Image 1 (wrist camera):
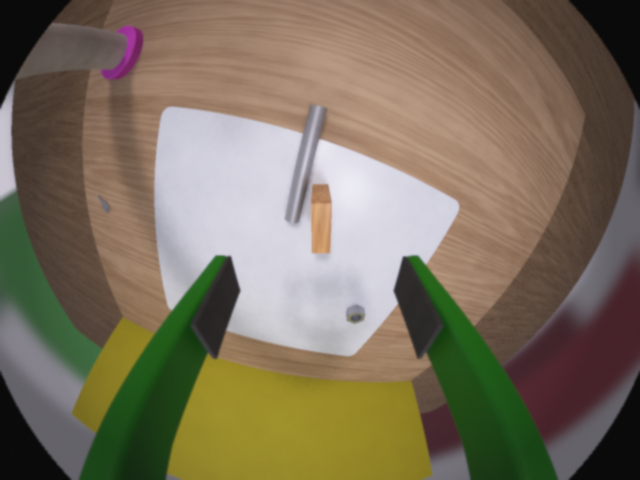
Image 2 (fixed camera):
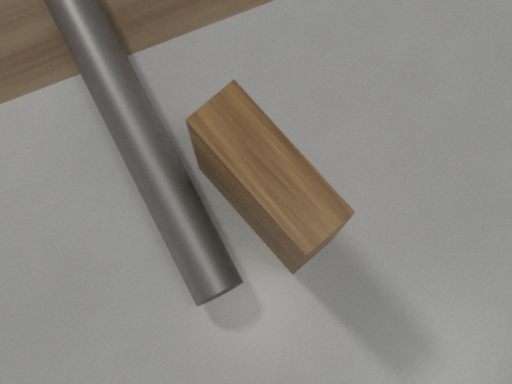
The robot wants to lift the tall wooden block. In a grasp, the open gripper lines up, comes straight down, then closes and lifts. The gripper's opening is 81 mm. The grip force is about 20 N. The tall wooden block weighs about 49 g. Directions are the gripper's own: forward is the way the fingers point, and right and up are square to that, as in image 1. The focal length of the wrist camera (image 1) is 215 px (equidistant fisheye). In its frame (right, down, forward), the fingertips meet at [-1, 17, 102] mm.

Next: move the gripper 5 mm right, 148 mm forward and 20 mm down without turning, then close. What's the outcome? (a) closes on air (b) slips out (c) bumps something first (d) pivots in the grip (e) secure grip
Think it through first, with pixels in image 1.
Open fingertips: [285, 204] and [356, 205]
Their height above the table: 34 mm
Way in: clear.
The fingers overlap it by 35 mm from their tips.
Width at the pads: 19 mm
Once gripped, the pads press on it head-on.
Weight: about 49 g
Center of mass: [320, 215], 14 mm horizontally from the middle of where it's gripped
The pads can hold that.
Answer: e
